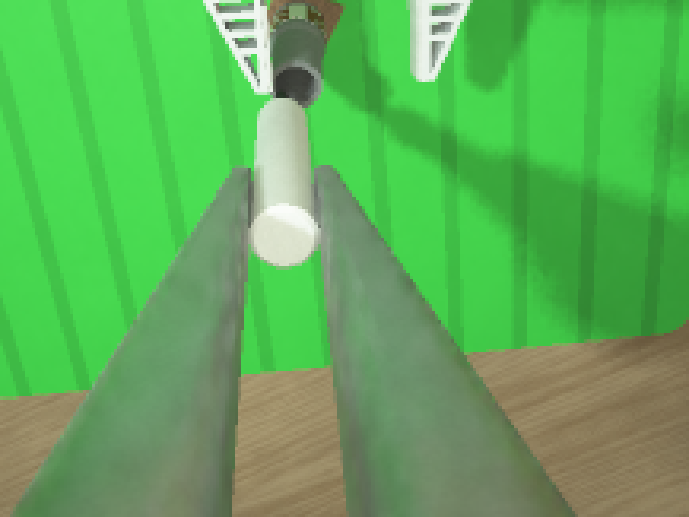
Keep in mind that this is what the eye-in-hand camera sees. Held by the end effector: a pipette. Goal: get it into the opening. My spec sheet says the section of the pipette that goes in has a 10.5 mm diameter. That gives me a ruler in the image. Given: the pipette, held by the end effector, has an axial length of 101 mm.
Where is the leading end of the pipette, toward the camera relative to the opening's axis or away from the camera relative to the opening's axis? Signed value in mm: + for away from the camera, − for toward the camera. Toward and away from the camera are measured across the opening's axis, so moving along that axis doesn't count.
1.2

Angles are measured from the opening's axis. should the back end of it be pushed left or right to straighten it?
left

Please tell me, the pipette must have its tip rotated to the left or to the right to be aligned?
To the right.

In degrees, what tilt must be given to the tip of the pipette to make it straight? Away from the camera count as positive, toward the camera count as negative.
-10°

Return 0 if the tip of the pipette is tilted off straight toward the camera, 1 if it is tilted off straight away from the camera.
1

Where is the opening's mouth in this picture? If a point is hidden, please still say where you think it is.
(295, 85)

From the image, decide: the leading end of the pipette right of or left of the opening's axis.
Left

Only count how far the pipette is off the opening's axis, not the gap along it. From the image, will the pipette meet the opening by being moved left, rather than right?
No

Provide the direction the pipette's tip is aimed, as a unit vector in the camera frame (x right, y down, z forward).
[0.00, -0.32, 0.95]

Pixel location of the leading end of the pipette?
(281, 92)

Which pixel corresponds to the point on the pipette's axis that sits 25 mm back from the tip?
(282, 117)

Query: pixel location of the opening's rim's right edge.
(316, 87)

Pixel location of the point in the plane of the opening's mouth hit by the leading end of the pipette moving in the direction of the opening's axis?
(281, 88)

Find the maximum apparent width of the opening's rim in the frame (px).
42

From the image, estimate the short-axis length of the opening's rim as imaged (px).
37

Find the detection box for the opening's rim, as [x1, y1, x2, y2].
[274, 66, 316, 104]

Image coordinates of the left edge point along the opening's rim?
(274, 84)
